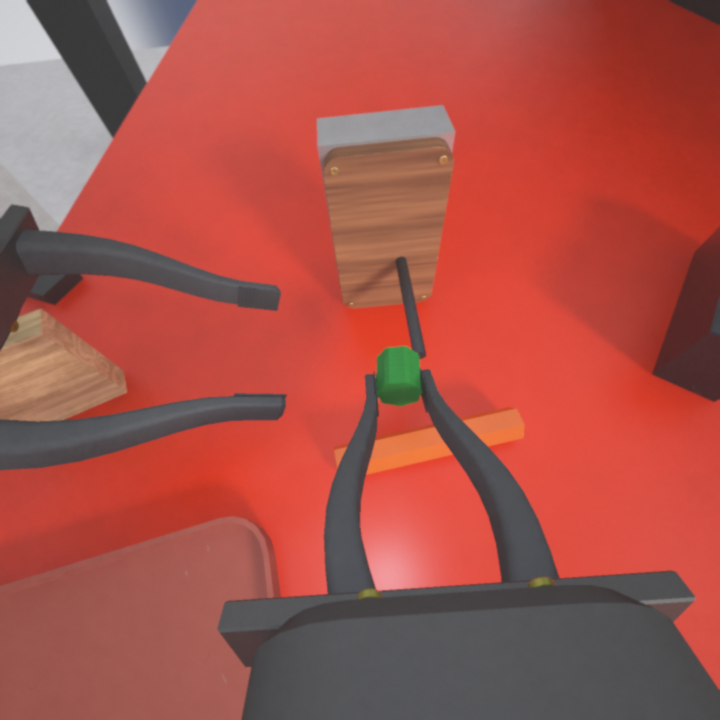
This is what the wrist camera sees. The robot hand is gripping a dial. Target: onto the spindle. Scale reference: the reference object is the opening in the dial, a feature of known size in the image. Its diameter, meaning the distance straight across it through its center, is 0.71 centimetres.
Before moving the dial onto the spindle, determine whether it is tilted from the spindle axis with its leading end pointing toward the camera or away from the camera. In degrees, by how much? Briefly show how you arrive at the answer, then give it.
Leading end at (397, 358)
20 mm back along its center line: (399, 393)
If it were straight, that would be at (403, 395)
The difference has a component of 2.1 px toward the camera
At about 0.95 px/mm, that's 2.1 / 0.95 = 2.2 mm
Its rear end leans asin(2.2 / 20) = 6° that way, so its leading end points away from the camera
Answer: Away, 6°
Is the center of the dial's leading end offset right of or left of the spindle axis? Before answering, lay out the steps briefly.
Leading end at (397, 358), spindle at (419, 355)
Gap along the axis ≈ 1.5 mm
Pushed straight on, it lands at (397, 356)
Its miss has a component of 22.2 px left
Scale that way ≈ 2.03 px/mm
Offset = 22.2 / 2.03 = 10.9 mm
Answer: Left
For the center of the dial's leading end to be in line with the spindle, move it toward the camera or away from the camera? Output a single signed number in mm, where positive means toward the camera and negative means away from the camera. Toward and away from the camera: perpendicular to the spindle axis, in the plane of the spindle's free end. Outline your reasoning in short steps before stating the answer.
Leading end at (397, 358), spindle at (419, 355)
Gap along the axis ≈ 1.5 mm
Pushed straight on, it lands at (397, 356)
Its miss has a component of 3.8 px toward the camera
Scale that way ≈ 1.05 px/mm
Offset = 3.8 / 1.05 = 3.6 mm
Answer: -3.6
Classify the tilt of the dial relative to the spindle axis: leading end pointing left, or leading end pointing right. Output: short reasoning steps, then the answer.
Leading end at (397, 358)
20 mm back along its center line: (399, 393)
If it were straight, that would be at (403, 395)
The difference has a component of 4.0 px left
At about 2.19 px/mm, that's 4.0 / 2.19 = 1.8 mm
Its rear end leans asin(1.8 / 20) = 5° that way, so its leading end points right
Answer: Right
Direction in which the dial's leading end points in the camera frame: [0.04, -0.80, 0.60]
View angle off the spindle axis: 59°
